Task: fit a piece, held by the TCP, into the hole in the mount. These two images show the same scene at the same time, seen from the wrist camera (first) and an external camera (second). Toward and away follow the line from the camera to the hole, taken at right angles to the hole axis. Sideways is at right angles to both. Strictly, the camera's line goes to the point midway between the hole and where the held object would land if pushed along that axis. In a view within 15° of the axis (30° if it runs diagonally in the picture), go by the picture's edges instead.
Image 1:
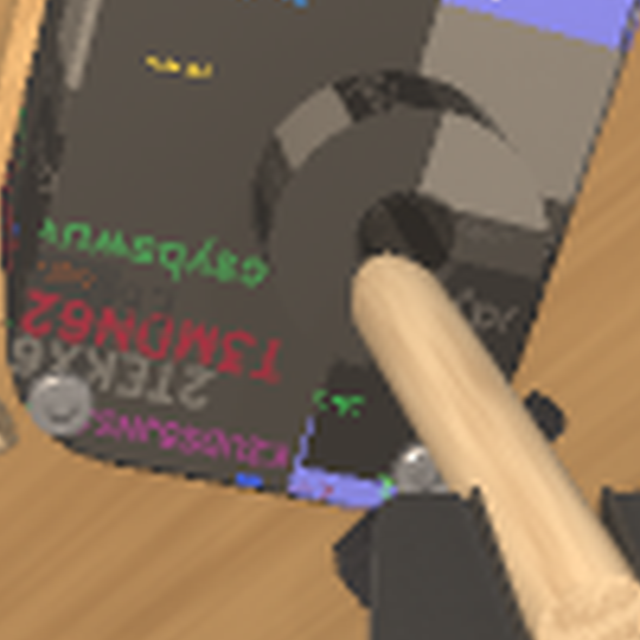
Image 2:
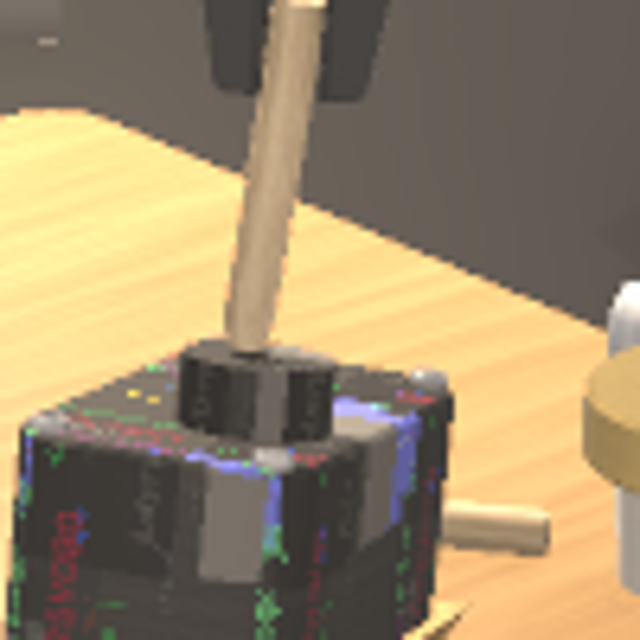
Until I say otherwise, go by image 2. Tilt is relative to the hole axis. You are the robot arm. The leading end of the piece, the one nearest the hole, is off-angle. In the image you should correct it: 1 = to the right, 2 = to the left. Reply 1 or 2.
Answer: 1
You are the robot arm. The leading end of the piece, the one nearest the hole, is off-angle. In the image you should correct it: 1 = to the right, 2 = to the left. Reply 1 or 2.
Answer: 1
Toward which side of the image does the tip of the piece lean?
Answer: Left
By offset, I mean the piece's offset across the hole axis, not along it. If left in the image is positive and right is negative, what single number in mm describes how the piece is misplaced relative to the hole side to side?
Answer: +2.2 mm
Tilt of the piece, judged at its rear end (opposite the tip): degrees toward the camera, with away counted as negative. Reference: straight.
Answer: 2°
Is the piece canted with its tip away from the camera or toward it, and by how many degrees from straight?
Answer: Tip away from the camera, 2°
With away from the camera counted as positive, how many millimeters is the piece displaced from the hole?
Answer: -2.6 mm
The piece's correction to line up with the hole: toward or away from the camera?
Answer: Away
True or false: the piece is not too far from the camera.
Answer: True
